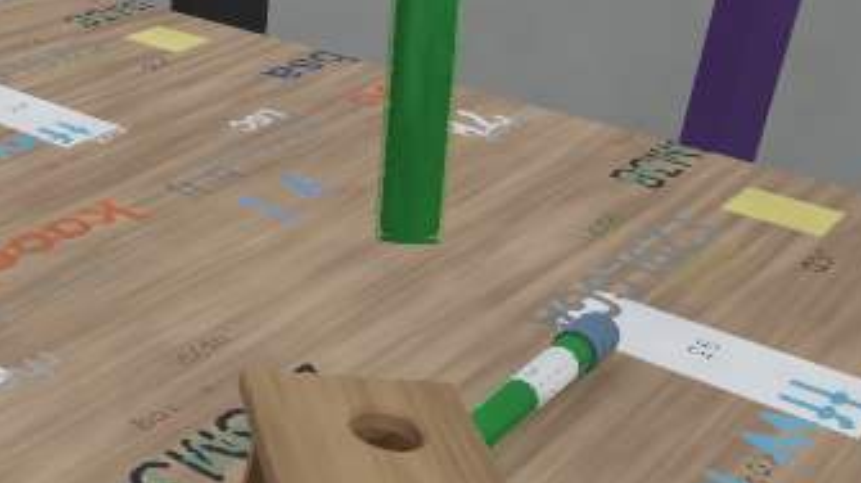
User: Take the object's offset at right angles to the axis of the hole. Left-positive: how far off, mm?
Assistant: 4 mm

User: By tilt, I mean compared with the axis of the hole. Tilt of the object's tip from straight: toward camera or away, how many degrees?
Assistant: Toward, 15°

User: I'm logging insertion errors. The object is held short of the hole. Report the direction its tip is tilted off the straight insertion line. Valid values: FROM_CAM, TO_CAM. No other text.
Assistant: TO_CAM

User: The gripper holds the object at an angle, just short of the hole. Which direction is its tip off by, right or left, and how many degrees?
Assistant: Right, 10 degrees

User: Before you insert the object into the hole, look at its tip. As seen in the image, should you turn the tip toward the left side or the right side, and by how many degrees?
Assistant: The left side, 10 degrees

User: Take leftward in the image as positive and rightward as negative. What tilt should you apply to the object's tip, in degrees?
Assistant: 10°

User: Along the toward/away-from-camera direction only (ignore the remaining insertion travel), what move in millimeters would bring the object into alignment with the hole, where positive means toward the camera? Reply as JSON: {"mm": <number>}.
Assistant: {"mm": 3}
